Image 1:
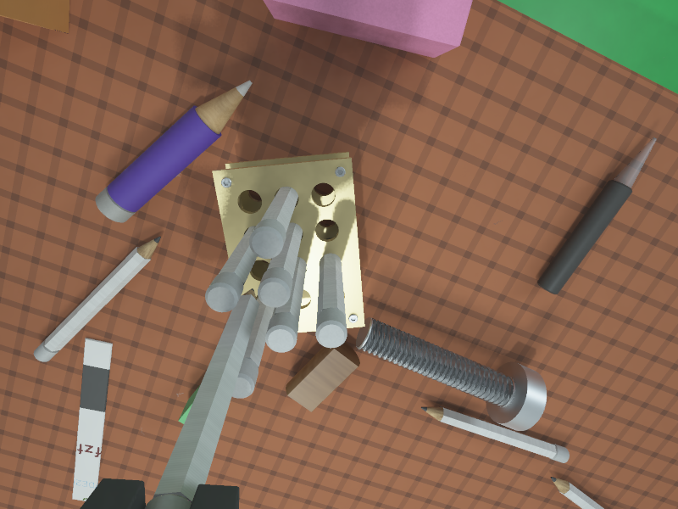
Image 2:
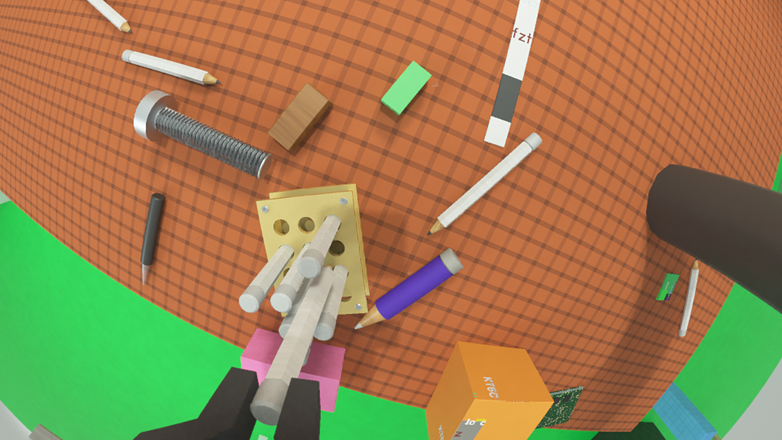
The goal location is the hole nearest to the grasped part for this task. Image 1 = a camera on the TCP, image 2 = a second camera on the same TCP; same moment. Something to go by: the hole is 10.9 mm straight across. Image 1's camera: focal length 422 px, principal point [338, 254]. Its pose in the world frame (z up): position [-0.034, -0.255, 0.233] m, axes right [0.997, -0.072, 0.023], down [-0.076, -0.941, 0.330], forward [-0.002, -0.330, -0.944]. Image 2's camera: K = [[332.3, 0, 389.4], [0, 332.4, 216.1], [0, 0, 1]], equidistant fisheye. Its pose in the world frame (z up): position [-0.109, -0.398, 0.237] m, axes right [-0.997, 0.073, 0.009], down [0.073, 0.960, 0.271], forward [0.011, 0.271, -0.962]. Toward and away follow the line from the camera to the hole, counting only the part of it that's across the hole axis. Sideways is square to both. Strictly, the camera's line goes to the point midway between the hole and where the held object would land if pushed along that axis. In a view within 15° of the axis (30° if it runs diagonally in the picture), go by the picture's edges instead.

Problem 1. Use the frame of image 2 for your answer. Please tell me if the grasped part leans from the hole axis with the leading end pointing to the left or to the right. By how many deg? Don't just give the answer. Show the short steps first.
Leading end at [330, 264]
50 mm back along its center line: [311, 308]
If it were straight, that would be at [312, 312]
The difference has a component of 2.5 px to the left
At about 2.36 px/mm, that's 2.5 / 2.36 = 1.1 mm
Its tail end leans asin(1.1 / 50) = 1° that way, so its leading end points to the right
Answer: right, 1°
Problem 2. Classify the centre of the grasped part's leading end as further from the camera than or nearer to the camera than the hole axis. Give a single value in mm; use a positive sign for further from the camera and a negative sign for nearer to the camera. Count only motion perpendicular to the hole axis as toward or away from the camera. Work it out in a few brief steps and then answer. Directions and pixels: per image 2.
Image 2: leading end at [330, 264], hole at [336, 248]
Image 1: leading end at [252, 289], hole at [260, 270]
Let g be the gap along the axis, d the offset away from image 2's camera, and s the offset to the right in image 2
s ≈ 0.2 mm
In image 2 it looks 9.9 mm out along the axis: 0.39 g + 0.92 d = 9.9
In image 1 it looks 8.7 mm out along the axis: 0.39 g - 0.92 d + 0.02 s = 8.7
Solving: g = 23.8 mm, d = 0.7 mm
Answer: 0.7
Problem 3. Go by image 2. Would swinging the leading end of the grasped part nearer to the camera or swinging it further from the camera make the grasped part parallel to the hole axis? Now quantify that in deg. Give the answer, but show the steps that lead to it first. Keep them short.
If it were straight, the grasped part would be seen about 26° from end-on
It's seen about 24° from end-on
Its tail end leans 26 - 24 = 2° nearer to the camera, so its leading end points further from the camera
Answer: nearer, 2°
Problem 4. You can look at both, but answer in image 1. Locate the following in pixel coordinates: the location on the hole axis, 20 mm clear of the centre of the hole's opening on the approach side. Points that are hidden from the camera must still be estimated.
[253, 287]
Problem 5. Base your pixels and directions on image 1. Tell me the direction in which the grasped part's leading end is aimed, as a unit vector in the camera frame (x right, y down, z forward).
[-0.03, -0.36, 0.93]
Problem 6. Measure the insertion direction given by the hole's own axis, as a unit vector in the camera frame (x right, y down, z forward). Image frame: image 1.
[-0.02, -0.33, 0.94]
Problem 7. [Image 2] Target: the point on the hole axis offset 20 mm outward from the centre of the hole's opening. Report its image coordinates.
[331, 261]
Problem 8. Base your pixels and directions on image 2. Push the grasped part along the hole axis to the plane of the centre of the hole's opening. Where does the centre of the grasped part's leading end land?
[336, 249]
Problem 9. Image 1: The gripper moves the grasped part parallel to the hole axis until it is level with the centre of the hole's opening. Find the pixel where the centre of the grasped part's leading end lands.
[260, 269]
